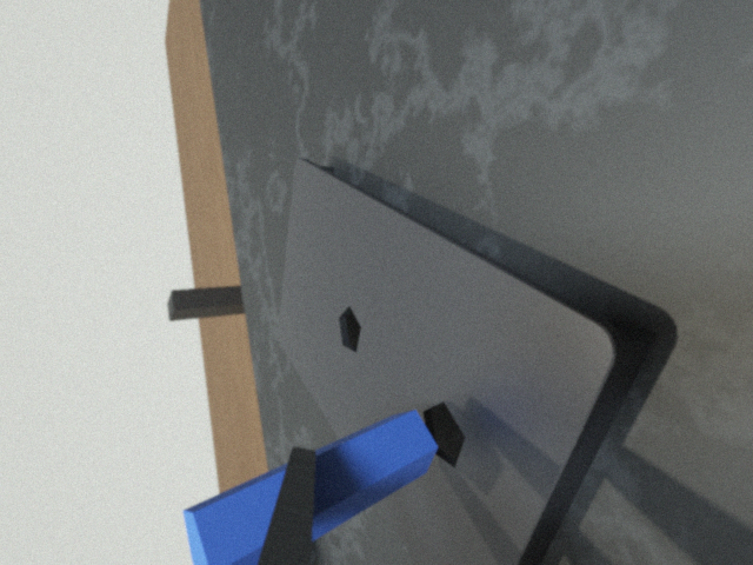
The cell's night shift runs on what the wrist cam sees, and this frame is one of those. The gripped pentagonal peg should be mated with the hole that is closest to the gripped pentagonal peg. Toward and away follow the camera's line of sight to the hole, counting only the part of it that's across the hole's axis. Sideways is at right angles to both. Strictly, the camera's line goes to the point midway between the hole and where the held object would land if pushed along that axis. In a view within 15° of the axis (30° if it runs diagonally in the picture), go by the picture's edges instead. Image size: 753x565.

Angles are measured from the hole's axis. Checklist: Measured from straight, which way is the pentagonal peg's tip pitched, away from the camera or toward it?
The tip is pitched 3° away from the camera.

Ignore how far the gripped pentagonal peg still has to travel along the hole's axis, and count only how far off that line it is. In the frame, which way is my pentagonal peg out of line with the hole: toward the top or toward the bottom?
top

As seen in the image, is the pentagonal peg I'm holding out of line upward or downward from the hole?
upward

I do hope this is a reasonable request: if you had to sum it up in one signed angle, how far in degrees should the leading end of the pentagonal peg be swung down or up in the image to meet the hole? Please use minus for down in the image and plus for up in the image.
-7°

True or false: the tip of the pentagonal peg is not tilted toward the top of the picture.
False

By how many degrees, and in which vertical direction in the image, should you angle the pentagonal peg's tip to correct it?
7° down

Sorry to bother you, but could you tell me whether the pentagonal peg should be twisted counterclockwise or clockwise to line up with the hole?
Counterclockwise

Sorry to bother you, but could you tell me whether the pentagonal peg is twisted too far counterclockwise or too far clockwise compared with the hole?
Clockwise

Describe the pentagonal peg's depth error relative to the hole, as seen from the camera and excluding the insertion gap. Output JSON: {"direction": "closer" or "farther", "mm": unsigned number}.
{"direction": "closer", "mm": 1}

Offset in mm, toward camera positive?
1 mm

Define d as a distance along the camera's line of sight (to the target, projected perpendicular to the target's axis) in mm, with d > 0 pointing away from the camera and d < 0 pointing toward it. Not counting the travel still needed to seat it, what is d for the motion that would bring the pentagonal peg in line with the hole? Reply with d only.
1
